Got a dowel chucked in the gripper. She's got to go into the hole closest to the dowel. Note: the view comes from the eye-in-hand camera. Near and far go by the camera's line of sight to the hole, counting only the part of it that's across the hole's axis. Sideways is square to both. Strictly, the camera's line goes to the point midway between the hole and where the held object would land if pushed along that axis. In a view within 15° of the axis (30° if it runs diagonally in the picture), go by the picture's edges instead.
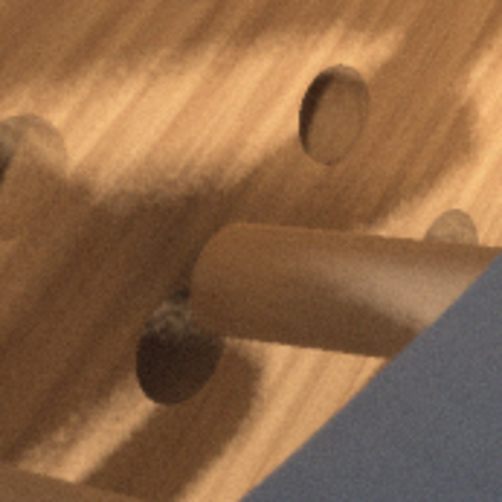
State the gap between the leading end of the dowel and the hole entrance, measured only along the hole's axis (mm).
3
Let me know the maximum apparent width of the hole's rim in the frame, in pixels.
125
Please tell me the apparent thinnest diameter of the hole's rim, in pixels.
82
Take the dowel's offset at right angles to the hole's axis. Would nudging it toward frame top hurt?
Yes
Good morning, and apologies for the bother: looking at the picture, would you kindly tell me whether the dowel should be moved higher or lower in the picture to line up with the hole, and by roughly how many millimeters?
Lower, by 5 mm
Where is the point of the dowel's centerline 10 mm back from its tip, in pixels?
(336, 290)
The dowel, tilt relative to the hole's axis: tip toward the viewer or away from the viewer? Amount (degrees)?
3 deg toward
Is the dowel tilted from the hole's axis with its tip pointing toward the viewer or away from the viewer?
toward
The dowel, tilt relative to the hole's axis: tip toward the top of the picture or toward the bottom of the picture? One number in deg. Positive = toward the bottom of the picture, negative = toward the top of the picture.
+1
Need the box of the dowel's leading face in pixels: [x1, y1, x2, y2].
[189, 222, 270, 335]
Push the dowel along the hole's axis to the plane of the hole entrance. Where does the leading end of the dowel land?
(198, 273)
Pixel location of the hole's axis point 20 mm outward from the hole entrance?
(386, 383)
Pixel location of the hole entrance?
(182, 345)
